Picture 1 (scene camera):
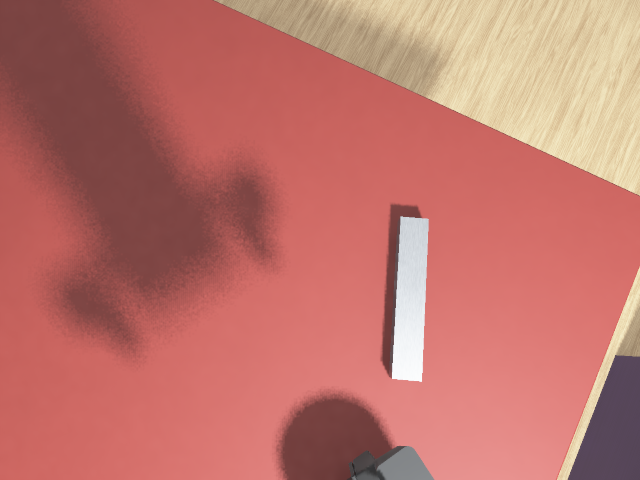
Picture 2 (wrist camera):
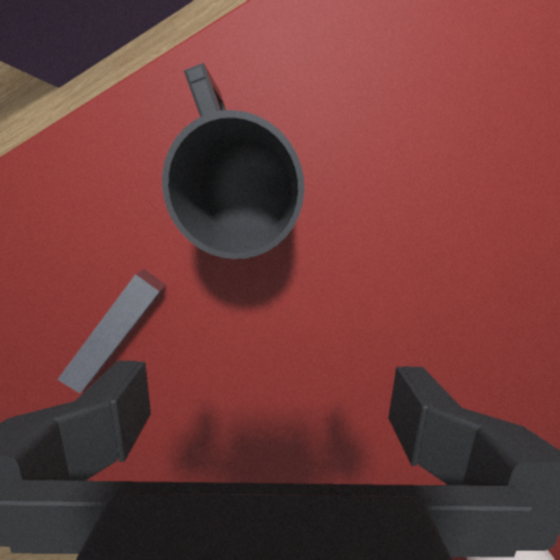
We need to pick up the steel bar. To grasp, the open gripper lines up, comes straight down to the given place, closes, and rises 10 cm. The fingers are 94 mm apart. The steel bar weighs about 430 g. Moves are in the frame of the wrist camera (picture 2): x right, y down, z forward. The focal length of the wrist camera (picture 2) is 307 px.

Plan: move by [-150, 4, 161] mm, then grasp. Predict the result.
It's held firmly, and lifts cleanly.

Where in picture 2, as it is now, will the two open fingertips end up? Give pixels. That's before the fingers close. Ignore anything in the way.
[59, 330] and [163, 332]

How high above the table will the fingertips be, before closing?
7 mm

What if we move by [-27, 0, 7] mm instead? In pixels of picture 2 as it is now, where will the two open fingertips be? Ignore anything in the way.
[89, 381] and [319, 386]

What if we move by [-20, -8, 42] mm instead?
[144, 345] and [324, 348]

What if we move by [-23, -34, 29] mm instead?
[127, 296] and [322, 301]

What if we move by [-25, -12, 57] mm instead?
[147, 331] and [311, 335]
